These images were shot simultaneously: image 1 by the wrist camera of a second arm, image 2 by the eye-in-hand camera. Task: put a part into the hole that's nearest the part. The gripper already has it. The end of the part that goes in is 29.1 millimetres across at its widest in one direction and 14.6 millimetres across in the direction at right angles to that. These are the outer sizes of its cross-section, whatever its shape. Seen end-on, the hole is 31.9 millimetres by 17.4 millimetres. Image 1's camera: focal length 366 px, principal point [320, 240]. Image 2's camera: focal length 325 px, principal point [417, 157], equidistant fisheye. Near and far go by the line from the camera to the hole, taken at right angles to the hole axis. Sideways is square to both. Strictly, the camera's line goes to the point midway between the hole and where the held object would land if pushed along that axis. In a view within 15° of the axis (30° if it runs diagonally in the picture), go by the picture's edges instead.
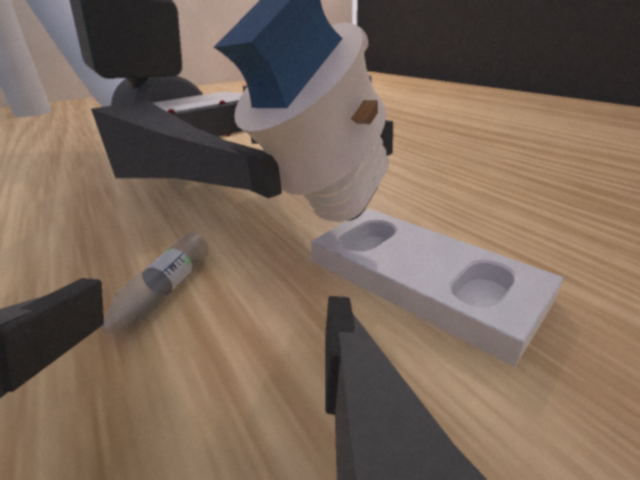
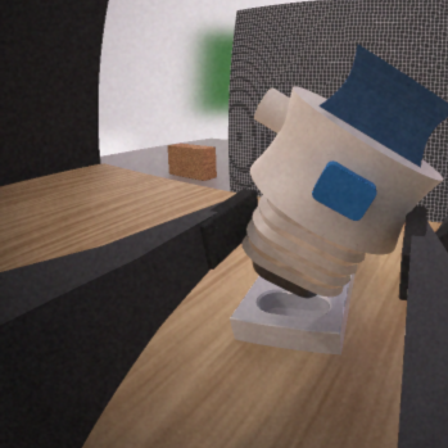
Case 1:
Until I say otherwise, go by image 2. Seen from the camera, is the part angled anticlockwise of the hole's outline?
Yes
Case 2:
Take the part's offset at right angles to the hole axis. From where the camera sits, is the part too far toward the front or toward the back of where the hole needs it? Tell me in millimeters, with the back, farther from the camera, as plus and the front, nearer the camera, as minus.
-6.7 mm
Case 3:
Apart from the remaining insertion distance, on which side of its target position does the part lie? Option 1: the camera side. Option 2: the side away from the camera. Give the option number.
1
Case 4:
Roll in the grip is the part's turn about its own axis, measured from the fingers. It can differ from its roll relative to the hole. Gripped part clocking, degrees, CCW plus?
+12°
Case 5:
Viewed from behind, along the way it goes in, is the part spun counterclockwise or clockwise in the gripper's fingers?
counterclockwise
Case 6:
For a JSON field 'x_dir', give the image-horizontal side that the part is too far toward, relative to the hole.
left
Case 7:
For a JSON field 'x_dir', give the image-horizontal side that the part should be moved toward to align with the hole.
right
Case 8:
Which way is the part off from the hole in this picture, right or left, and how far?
Left, 2.4 mm
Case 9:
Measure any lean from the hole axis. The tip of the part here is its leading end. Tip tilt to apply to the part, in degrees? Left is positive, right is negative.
-27°
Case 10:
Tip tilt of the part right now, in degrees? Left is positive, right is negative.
+27°
